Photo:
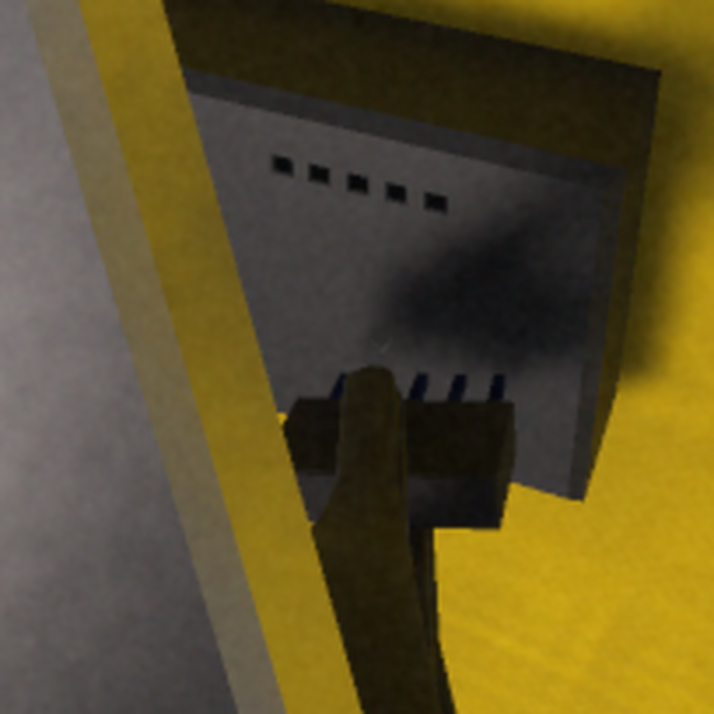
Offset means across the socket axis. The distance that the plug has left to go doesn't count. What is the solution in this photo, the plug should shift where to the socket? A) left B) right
A
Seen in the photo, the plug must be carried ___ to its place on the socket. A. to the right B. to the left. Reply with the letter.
B
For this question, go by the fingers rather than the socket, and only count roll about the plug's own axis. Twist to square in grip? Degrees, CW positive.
-9.5°
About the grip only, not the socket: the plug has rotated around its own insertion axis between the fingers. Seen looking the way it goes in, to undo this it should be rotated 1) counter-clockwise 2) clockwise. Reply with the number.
1
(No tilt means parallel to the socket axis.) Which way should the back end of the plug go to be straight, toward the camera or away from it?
Away from the camera, by 22.9°.
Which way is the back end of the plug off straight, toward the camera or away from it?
Toward the camera, by 22.9°.
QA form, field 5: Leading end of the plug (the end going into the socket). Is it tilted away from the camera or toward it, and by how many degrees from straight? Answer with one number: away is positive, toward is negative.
22.9°
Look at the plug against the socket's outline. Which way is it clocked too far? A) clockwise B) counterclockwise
B
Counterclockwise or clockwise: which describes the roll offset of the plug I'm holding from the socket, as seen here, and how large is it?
Counterclockwise, 10.5°.
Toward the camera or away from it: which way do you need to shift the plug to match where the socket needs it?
Toward
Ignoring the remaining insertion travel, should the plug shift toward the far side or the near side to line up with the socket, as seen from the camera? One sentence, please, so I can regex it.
It should shift toward the near side.
